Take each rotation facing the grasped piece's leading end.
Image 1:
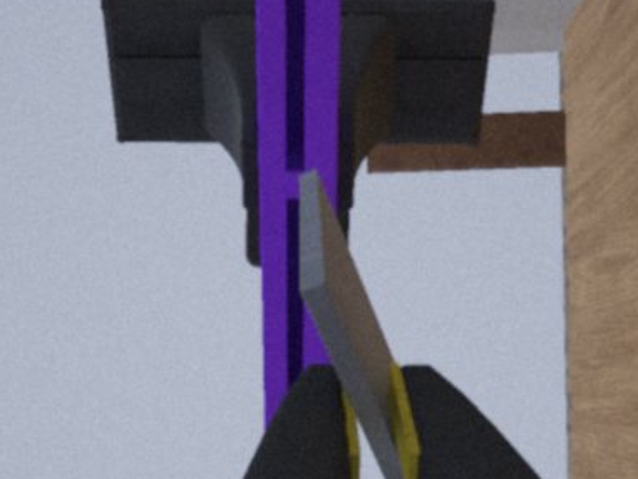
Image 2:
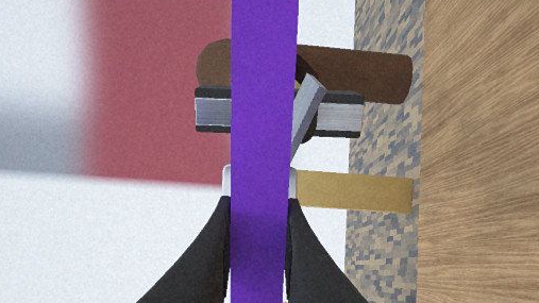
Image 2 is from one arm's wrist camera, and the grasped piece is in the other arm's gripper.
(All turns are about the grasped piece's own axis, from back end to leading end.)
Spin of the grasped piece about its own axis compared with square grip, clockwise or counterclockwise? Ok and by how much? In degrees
Clockwise, 23°
